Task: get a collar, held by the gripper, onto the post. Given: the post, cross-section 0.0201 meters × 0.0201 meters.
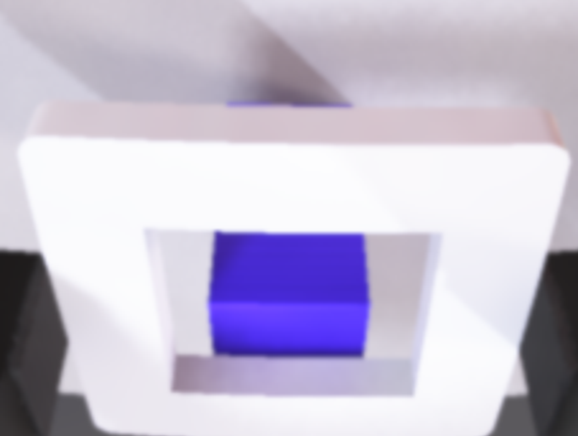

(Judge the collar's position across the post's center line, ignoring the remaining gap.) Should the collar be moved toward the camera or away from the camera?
away from the camera
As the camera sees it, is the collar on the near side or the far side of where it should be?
the near side
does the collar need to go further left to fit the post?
yes
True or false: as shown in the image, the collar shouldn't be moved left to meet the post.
False
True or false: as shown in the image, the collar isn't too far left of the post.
True
